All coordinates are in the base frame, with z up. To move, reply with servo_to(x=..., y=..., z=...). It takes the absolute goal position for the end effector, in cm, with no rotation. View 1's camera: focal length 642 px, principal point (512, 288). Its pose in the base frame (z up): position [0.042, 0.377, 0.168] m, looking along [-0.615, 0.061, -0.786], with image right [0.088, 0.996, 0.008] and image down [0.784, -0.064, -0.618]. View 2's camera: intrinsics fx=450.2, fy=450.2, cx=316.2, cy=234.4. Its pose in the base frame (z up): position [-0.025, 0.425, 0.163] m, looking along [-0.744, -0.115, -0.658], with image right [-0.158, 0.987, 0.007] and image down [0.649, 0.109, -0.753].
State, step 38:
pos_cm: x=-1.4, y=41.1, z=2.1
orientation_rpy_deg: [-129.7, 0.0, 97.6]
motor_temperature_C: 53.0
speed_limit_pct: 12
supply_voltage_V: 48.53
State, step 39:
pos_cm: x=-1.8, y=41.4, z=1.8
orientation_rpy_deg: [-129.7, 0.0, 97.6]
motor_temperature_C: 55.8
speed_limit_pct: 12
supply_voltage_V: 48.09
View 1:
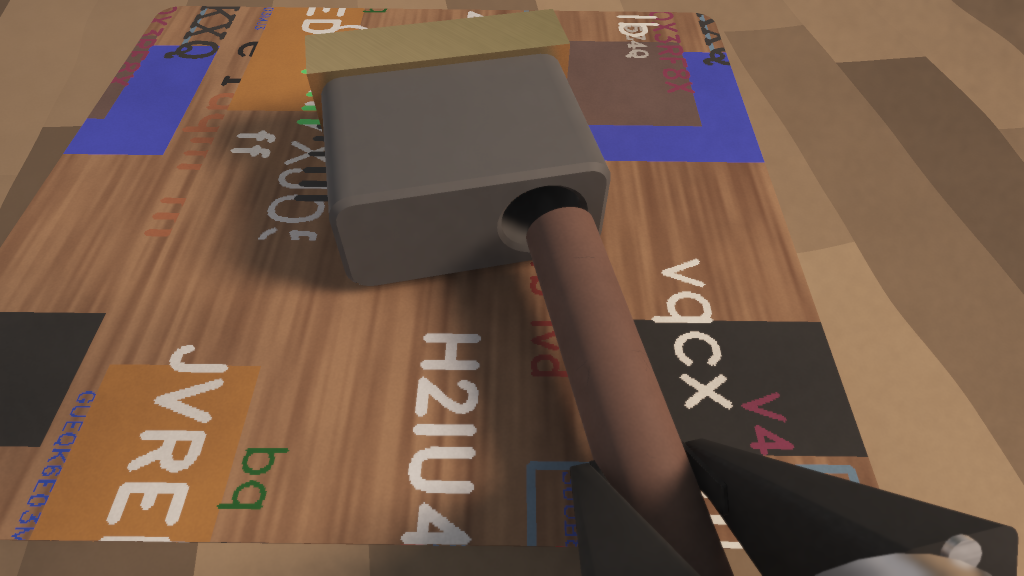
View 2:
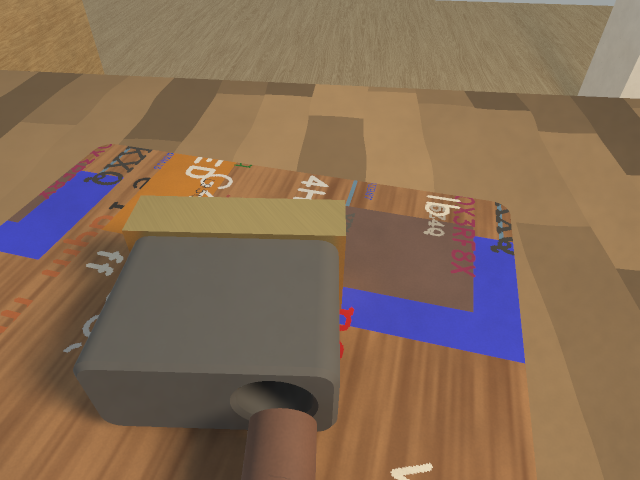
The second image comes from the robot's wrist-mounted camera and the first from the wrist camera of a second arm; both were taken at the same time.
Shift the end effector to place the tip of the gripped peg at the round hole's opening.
servo_to(x=-2.5, y=41.0, z=1.6)
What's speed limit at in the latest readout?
12%
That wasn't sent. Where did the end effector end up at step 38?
x=-1.4, y=41.1, z=2.1
